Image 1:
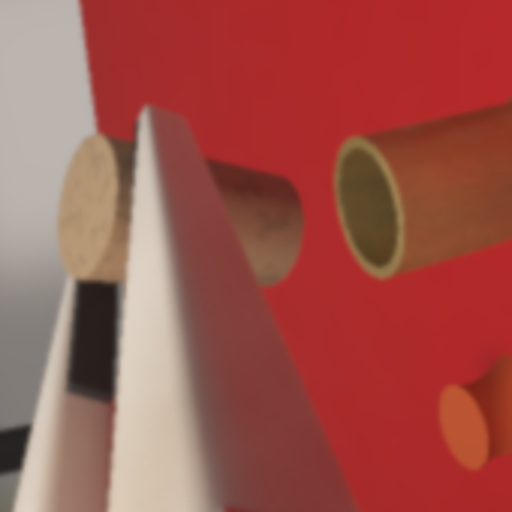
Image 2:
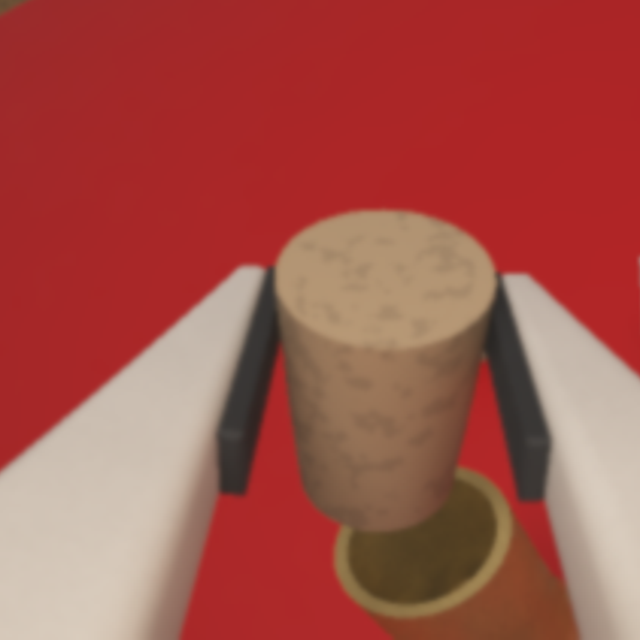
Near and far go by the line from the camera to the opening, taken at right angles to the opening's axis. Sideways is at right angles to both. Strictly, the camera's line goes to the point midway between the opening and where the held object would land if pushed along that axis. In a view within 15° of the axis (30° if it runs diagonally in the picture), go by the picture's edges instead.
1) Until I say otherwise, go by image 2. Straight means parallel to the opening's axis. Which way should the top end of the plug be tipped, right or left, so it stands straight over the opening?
It should be tipped left.
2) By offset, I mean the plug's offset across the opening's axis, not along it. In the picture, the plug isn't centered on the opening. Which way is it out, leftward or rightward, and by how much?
Rightward, 1 mm
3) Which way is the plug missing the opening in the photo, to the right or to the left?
It's missing it to the right.
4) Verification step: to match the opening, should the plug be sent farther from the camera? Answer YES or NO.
YES
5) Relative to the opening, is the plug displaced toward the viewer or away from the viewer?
Toward the viewer
